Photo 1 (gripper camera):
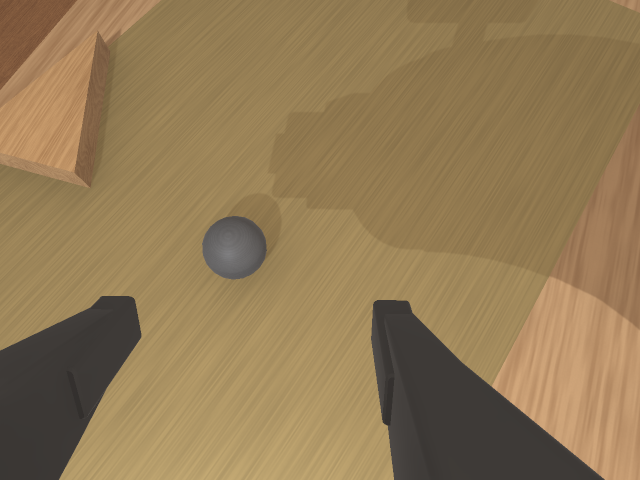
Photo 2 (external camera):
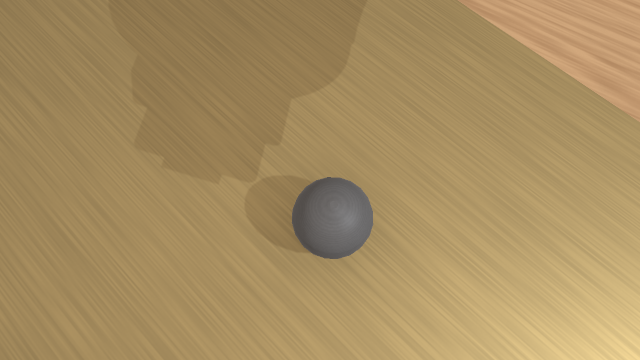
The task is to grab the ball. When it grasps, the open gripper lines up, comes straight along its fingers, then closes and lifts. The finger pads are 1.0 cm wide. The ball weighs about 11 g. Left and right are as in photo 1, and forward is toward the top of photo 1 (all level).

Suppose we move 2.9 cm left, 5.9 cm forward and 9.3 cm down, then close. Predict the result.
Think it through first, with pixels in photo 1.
Open fingertips: (174, 242) and (292, 244)
Their height above the table: 2.1 cm
Way in: clear.
The fingers overlap it by 1.4 cm from their tips.
Width at the pads: 3.1 cm
Once gripped, the pads press on it about 15° from head-on.
Weight: about 11 g
Center of mass: (234, 247)
The pads can hold that.
Answer: It's held firmly, and lifts cleanly.

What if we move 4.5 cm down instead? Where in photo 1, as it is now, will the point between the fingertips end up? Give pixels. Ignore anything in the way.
(274, 346)

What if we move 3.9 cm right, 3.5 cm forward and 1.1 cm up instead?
(401, 181)
